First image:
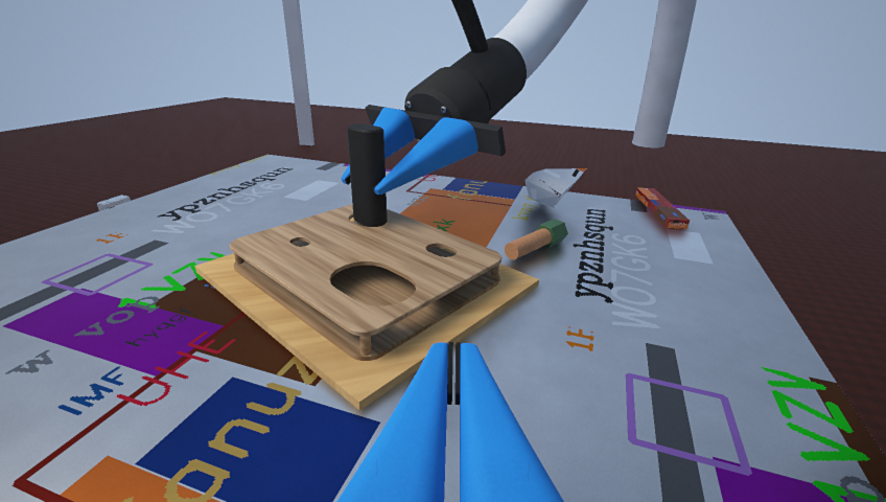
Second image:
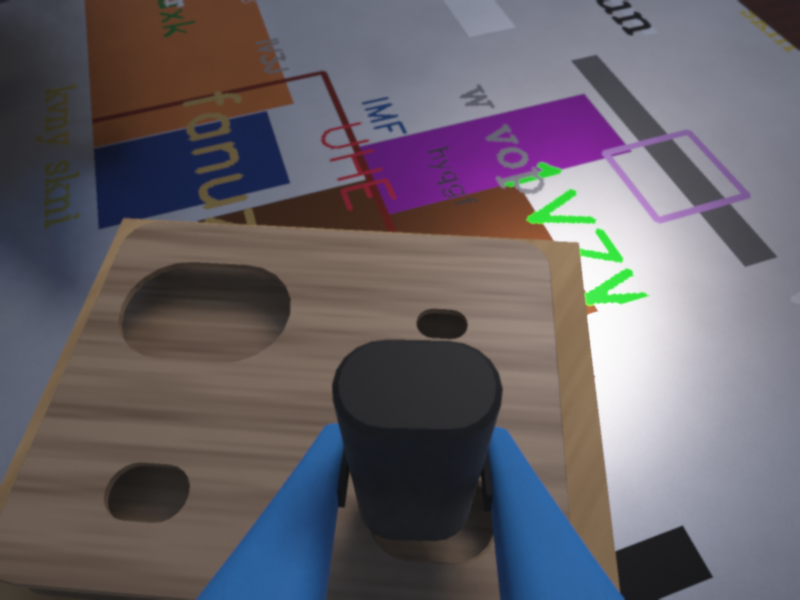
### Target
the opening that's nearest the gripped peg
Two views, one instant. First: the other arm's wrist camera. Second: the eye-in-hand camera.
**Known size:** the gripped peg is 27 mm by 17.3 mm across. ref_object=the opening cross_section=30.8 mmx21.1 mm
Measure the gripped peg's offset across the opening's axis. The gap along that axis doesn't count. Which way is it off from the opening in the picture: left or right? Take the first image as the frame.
Right

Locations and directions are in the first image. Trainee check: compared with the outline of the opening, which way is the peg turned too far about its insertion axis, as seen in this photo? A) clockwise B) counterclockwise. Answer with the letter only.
B

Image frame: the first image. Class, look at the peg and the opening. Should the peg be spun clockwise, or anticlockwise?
clockwise

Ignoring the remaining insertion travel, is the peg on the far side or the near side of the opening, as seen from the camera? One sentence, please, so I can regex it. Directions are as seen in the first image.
It is on the near side.
